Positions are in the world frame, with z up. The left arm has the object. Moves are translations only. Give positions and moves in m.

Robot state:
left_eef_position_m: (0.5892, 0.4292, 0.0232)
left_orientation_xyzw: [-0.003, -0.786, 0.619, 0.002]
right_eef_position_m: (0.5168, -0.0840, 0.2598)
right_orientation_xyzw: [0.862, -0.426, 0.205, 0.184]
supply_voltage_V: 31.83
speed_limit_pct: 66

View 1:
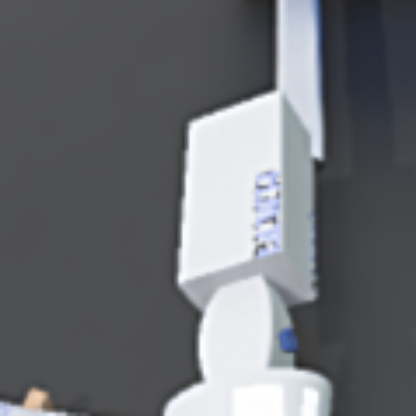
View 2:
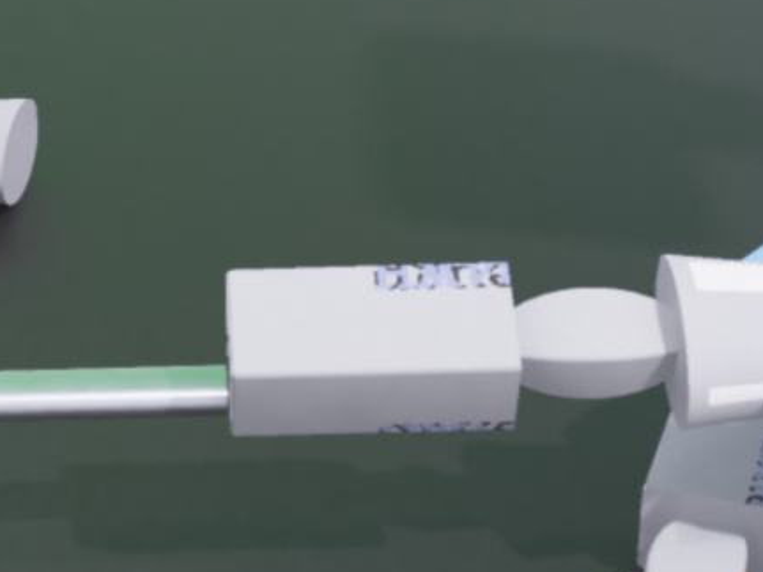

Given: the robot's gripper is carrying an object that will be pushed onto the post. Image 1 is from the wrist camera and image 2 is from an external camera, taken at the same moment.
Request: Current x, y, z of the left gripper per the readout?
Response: (0.5892, 0.4292, 0.0232)
